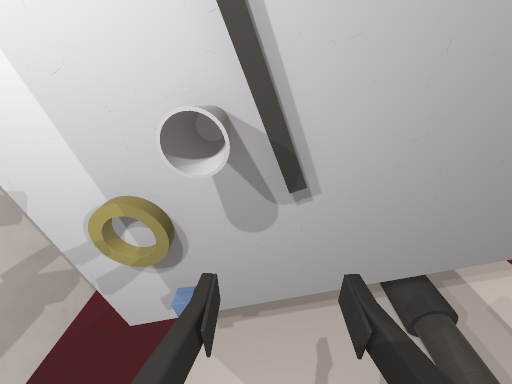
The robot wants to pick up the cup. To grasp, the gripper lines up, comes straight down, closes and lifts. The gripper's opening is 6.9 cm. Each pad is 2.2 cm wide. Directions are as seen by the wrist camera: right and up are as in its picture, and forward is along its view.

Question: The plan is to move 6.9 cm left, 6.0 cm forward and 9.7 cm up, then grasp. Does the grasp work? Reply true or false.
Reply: false
